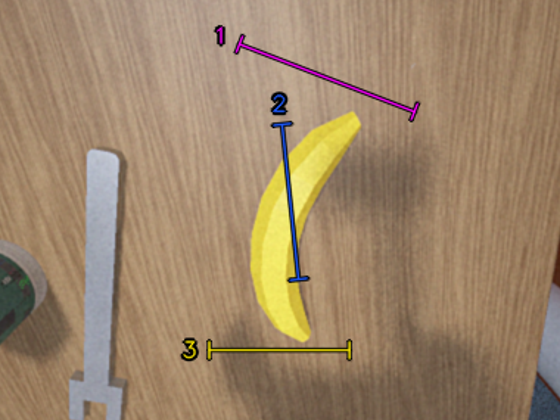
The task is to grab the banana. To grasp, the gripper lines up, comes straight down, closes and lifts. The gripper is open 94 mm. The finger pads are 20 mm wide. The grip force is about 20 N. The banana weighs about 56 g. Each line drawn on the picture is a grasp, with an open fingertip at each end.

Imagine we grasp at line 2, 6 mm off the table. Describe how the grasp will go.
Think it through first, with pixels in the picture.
Open fingertips: (282, 124) and (298, 279)
Way in: a finger hits the banana at (283, 294).
Answer: A finger hits the banana on the way in.
